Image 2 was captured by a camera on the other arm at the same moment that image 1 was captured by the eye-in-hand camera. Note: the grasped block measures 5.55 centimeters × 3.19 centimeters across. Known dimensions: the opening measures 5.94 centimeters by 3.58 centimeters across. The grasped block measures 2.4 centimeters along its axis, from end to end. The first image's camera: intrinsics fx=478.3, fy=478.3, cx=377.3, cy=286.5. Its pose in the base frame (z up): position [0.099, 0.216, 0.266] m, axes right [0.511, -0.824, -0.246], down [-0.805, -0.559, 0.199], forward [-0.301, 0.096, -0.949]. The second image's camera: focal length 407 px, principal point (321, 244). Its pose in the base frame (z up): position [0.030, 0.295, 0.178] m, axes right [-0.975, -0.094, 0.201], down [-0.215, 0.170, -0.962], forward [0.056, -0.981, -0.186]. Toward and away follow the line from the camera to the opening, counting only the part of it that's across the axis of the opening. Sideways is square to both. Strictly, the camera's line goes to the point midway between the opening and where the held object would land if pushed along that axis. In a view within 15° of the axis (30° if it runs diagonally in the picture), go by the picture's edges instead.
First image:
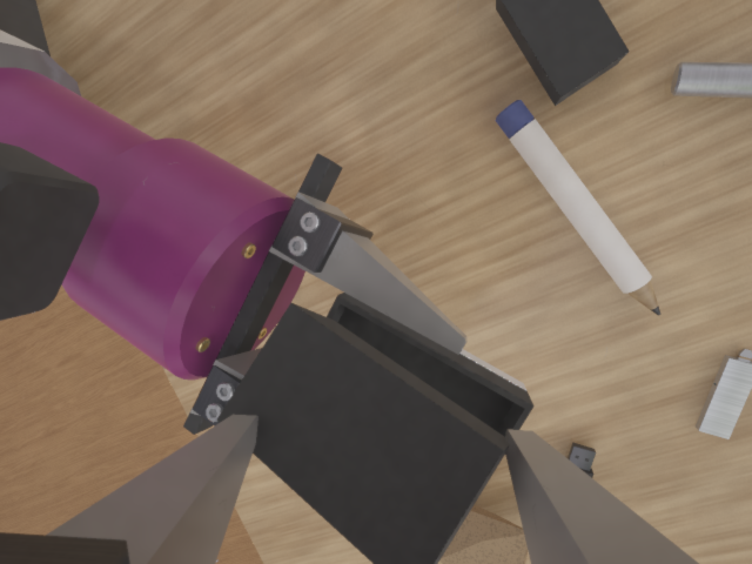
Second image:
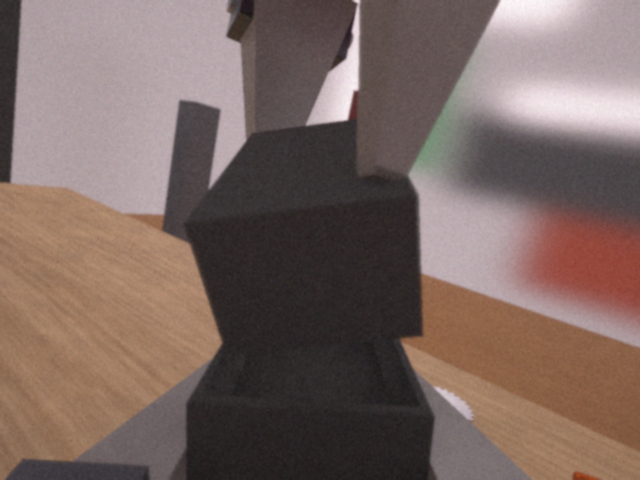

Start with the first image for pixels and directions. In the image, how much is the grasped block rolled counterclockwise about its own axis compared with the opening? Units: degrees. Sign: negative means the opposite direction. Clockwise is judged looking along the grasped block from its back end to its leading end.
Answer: -1
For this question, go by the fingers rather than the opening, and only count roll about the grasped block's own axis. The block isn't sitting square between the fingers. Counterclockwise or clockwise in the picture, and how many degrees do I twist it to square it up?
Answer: Counterclockwise, 31°
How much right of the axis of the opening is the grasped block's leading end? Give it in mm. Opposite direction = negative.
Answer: -2.5
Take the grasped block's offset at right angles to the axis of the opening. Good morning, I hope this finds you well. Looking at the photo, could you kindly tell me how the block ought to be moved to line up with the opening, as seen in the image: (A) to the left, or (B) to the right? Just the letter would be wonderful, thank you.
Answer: B
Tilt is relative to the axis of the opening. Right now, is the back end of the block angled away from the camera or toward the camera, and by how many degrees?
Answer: Toward the camera, 14 degrees
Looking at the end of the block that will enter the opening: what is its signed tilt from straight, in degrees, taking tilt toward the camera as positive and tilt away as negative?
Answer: -14°
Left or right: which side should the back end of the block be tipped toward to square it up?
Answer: Right
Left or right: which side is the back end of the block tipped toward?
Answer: Left
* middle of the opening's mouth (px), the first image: (400, 407)
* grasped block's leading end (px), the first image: (381, 429)
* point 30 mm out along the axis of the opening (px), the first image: (383, 451)
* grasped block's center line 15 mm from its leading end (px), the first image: (360, 431)
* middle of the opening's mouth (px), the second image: (315, 330)
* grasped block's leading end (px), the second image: (324, 260)
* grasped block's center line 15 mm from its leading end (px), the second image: (314, 197)
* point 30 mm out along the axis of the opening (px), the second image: (322, 202)
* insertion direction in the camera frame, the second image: [-0.06, 0.98, 0.18]
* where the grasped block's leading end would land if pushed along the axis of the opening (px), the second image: (320, 335)
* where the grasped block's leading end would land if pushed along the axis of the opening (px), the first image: (391, 406)
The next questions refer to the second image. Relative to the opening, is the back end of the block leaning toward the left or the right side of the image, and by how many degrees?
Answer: Toward the left side, 11 degrees
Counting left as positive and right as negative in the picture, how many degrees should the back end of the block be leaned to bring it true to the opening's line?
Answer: -11°
